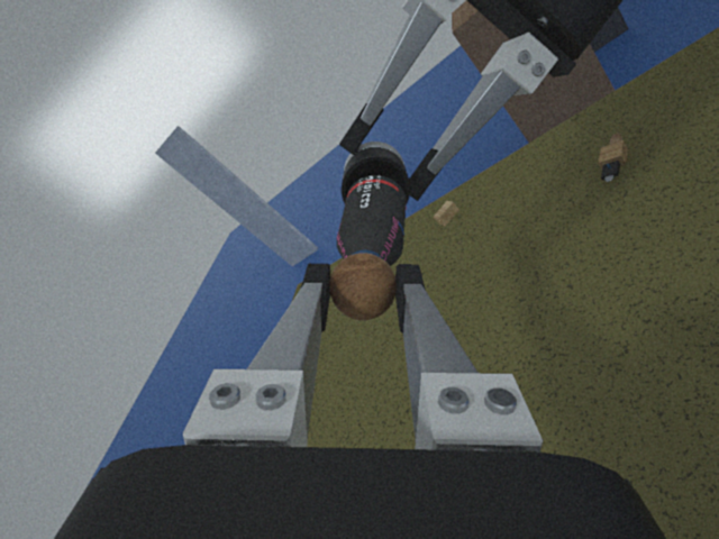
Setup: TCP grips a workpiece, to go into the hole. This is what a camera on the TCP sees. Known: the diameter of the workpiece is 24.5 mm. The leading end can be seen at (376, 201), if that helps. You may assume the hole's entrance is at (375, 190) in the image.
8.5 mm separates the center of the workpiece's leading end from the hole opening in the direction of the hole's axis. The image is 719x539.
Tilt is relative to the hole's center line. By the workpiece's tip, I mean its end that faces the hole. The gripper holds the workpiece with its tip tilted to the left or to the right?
The tip is tilted to the right.
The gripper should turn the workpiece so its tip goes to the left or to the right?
So the tip goes to the left.
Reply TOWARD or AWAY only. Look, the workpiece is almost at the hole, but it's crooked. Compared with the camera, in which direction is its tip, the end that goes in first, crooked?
TOWARD
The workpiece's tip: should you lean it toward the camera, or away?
away
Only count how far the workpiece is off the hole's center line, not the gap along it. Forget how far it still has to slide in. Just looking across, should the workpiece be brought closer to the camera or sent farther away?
closer
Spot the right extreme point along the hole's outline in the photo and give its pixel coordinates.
(406, 188)
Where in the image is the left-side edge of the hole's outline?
(345, 193)
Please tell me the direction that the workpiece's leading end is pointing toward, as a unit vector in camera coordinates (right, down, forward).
[0.13, -0.66, 0.74]
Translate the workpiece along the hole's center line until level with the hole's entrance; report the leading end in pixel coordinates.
(376, 195)
